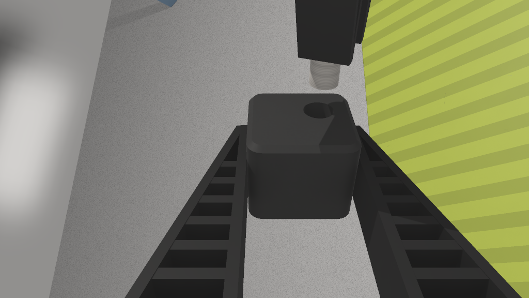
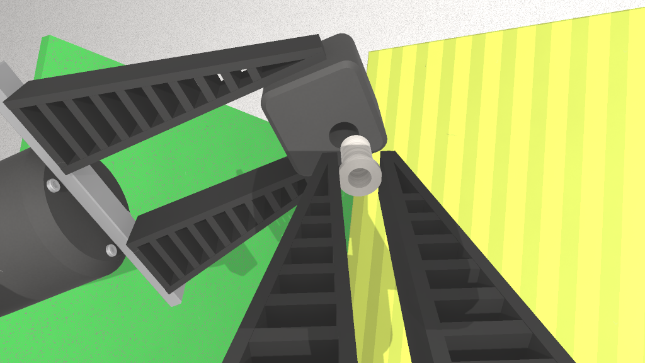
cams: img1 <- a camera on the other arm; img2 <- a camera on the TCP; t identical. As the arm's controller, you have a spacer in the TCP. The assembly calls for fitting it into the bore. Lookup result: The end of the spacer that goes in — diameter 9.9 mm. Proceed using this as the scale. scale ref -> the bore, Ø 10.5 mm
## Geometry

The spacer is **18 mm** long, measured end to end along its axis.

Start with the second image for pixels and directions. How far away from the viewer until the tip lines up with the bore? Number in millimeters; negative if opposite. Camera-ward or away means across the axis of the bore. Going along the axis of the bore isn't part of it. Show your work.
The second image: tip at (355, 148), bore at (344, 135)
The first image: tip at (323, 82), bore at (318, 110)
Let g be the gap along the axis, d the offset away from the second image's camera, and s the offset to the right in the second image
s ≈ 3.2 mm
In the second image it looks 4.6 mm out along the axis: 0.48 g + 0.88 d - 0.02 s = 4.6
In the first image it looks 9.2 mm out along the axis: 0.86 g - 0.04 d + 0.52 s = 9.2
Solving: g = 8.8 mm, d = 0.5 mm
=> -0.5
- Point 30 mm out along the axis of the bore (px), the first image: (326, 23)
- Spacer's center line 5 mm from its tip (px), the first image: (324, 69)
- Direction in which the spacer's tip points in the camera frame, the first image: [0.01, 0.79, 0.61]
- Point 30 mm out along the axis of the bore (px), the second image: (350, 184)
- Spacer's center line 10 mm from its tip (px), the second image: (357, 164)
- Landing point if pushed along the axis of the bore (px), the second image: (353, 135)
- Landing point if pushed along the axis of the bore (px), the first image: (321, 105)
